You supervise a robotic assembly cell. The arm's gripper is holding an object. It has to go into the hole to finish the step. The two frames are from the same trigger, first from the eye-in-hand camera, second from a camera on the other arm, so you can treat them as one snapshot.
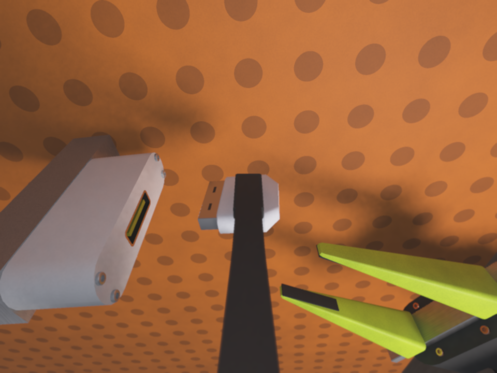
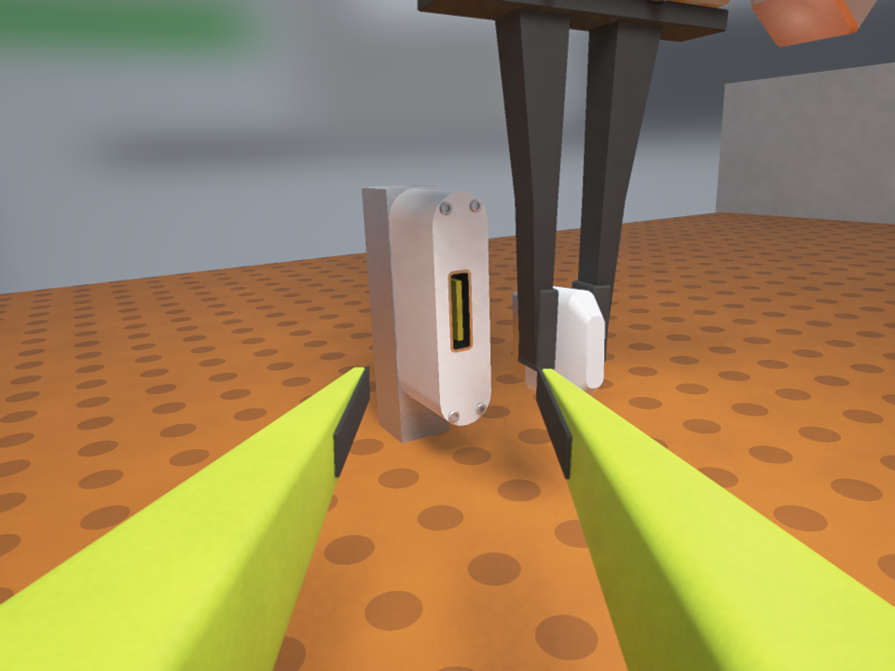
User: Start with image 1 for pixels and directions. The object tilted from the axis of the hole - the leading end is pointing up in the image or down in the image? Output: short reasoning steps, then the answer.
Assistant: Leading end at (205, 204)
30 mm back along its center line: (266, 200)
If it were straight, that would be at (266, 198)
The difference has a component of 2.2 px down in the image
At about 2.09 px/mm, that's 2.2 / 2.09 = 1.1 mm
Its rear end leans asin(1.1 / 30) = 2° that way, so its leading end points up in the image
Final answer: up

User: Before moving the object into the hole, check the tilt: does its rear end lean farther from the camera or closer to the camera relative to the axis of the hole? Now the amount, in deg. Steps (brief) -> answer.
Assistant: If it were straight, the object would be seen about 77° from end-on
It's seen about 73° from end-on
Its rear end leans 77 - 73 = 4° closer to the camera, so its leading end points farther from the camera
Final answer: closer, 4°

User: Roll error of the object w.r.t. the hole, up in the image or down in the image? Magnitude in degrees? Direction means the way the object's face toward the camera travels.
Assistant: up, 3°

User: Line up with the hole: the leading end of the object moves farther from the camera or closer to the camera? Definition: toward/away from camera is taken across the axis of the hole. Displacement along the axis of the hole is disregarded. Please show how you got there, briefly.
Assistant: Image 1: leading end at (205, 204), hole at (139, 216)
Image 2: leading end at (521, 334), hole at (460, 311)
Let g be the gap along the axis, d the offset away from image 1's camera, and s the offset downward in image 1
s ≈ -3.4 mm
In image 1 it looks 30.4 mm out along the axis: 0.9 g + 0.45 d + 0.01 s = 30.4
In image 2 it looks 0.1 mm across the axis (down is positive): 0.95 d - 0.3 s = 0.1
Solving: g = 34.3 mm, d = -1.0 mm
Final answer: farther

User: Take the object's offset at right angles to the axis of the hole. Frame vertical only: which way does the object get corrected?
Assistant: Toward the bottom

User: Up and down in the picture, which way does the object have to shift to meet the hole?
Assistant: Down

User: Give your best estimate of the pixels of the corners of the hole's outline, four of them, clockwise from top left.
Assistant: (145, 191), (150, 202), (132, 245), (125, 234)

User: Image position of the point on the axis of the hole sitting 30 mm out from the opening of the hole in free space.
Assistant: (197, 211)

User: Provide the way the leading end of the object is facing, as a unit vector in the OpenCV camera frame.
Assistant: [-0.99, 0.06, 0.13]

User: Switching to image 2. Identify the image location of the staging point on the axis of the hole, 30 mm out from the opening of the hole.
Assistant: (506, 328)

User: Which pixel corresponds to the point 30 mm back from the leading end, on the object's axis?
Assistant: (581, 348)

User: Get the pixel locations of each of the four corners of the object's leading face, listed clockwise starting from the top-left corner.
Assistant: (511, 292), (529, 290), (529, 373), (512, 377)

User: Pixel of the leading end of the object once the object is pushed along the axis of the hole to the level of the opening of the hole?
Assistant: (467, 314)

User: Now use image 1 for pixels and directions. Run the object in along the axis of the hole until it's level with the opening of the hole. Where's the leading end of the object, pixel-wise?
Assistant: (137, 209)
